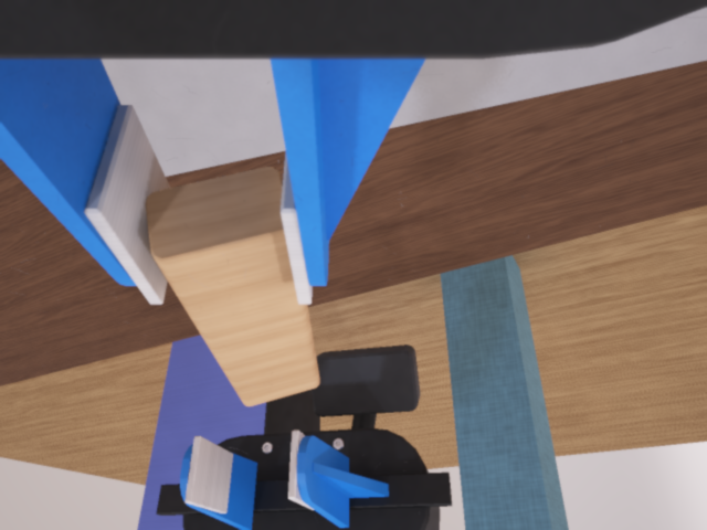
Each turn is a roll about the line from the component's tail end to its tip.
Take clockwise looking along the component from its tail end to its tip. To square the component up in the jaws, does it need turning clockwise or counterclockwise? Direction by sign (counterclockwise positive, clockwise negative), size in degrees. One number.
-17
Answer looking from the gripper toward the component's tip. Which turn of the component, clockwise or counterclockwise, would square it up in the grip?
clockwise
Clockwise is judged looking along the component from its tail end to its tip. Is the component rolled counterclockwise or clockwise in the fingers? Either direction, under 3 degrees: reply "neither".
counterclockwise
